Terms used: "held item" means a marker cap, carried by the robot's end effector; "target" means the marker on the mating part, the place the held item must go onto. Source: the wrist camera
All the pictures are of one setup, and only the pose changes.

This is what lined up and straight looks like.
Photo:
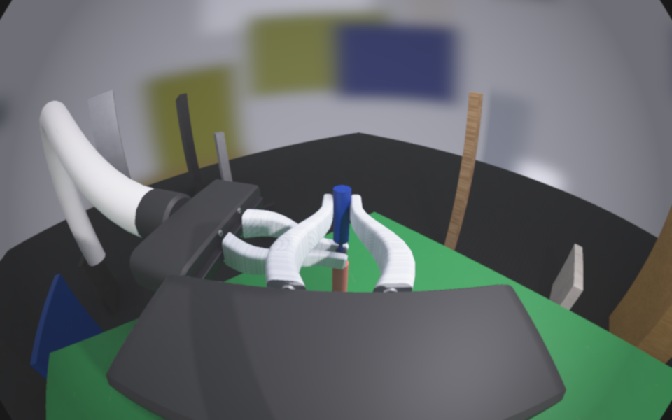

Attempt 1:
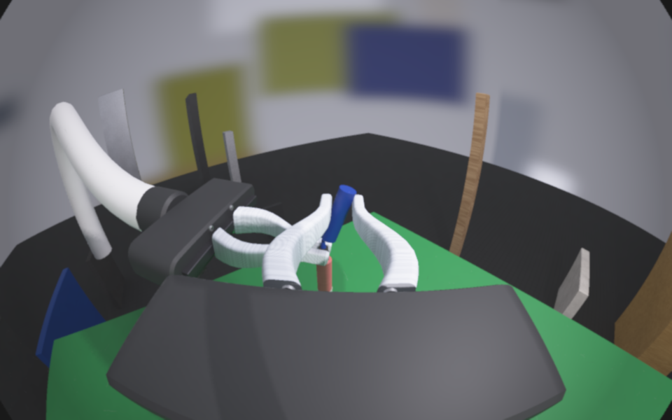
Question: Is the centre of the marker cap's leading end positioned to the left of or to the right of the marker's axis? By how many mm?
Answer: right, 3.9 mm

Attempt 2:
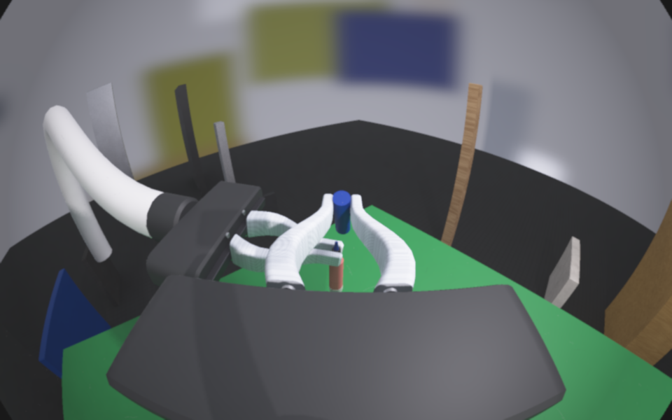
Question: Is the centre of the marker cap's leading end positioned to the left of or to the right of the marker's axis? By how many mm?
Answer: right, 4.9 mm

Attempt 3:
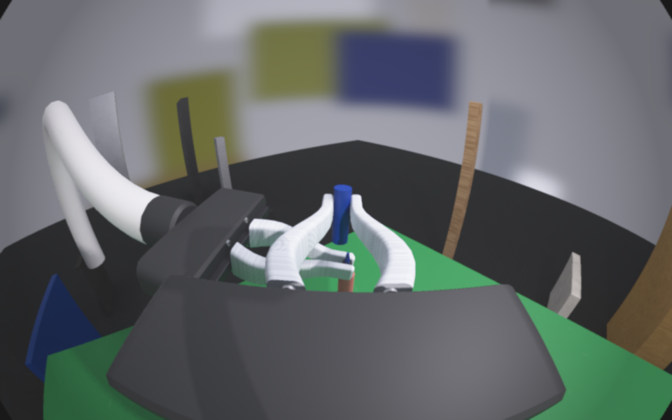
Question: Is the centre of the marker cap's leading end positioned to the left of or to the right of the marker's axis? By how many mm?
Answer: left, 6.6 mm

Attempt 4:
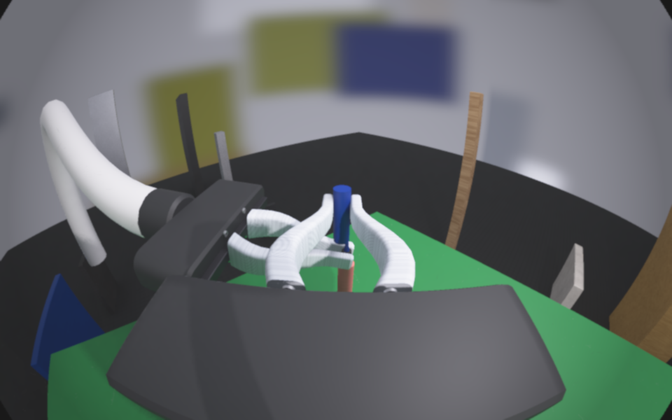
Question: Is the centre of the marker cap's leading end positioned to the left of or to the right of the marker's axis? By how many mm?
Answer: left, 4.2 mm

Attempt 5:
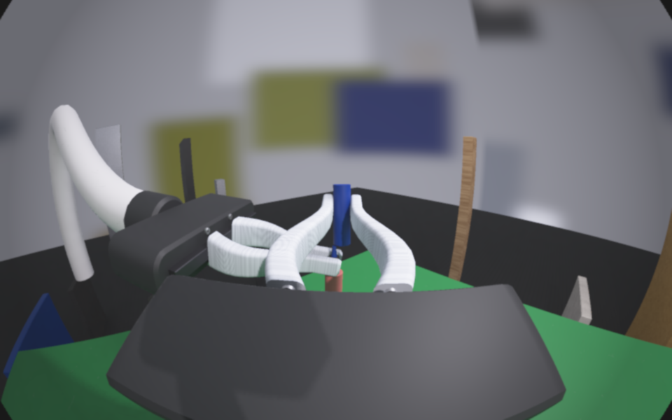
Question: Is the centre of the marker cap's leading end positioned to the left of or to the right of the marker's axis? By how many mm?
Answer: right, 5.1 mm

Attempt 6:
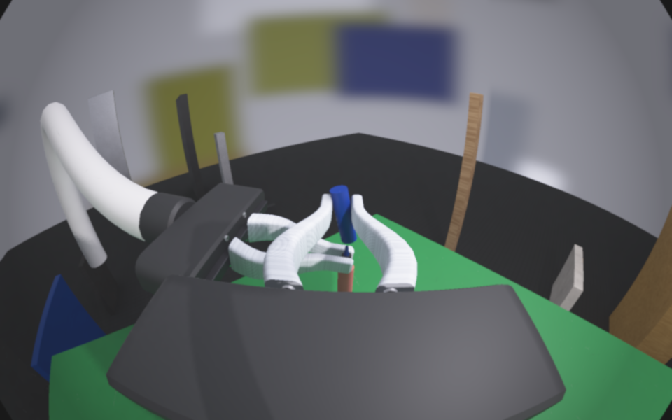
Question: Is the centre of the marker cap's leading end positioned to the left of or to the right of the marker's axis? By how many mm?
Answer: right, 1.3 mm

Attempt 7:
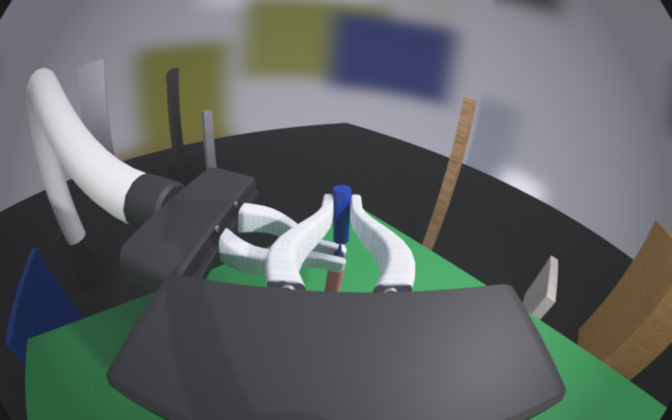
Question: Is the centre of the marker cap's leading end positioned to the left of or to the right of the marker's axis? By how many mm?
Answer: left, 0.3 mm
